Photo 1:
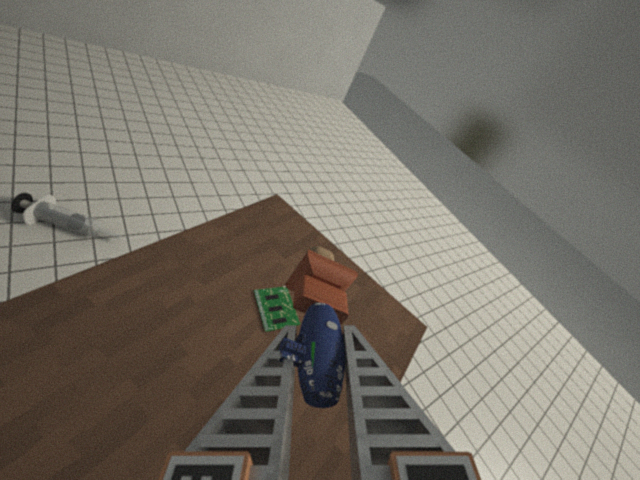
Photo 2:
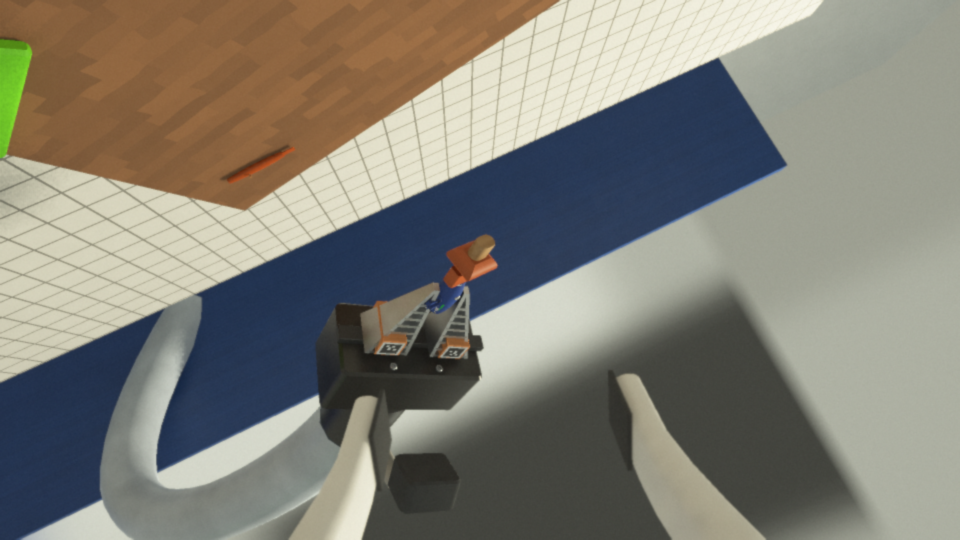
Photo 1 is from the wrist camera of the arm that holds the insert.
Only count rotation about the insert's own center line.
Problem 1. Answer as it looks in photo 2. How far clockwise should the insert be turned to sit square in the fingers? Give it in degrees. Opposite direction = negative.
29.9

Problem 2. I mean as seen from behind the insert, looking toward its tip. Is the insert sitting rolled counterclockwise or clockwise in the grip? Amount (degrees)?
clockwise, 29.9 degrees

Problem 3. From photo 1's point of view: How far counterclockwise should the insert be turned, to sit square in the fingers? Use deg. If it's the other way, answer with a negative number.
29.9
